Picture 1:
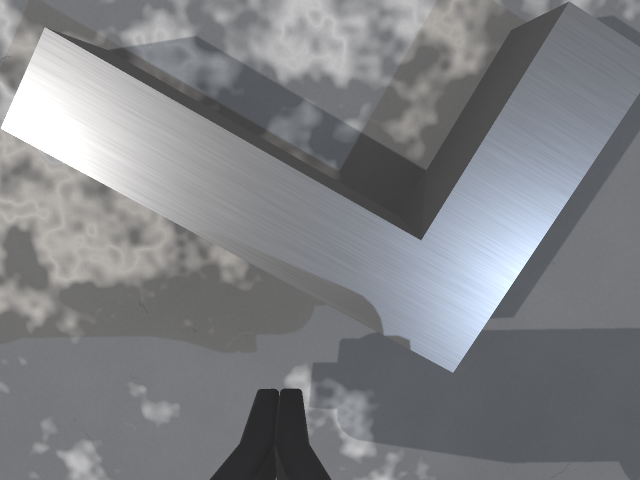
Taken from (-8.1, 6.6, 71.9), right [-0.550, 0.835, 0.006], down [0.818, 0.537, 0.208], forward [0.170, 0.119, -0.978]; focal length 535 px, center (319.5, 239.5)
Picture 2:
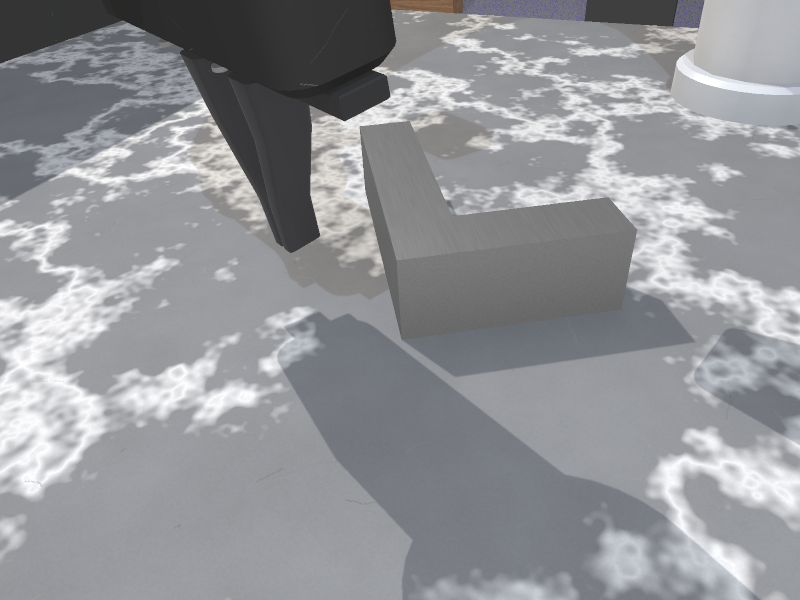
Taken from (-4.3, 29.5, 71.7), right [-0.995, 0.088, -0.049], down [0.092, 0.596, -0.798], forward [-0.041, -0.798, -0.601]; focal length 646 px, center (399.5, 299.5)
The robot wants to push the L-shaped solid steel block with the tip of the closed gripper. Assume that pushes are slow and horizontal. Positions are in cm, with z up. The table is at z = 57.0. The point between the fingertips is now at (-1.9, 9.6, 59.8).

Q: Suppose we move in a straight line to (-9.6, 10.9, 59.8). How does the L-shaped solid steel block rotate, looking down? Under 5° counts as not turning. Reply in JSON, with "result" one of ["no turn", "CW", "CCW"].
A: {"result": "CCW"}

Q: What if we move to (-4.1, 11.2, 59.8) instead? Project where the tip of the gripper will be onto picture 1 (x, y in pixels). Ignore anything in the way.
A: (383, 374)

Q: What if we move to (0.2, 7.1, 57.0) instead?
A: (178, 373)
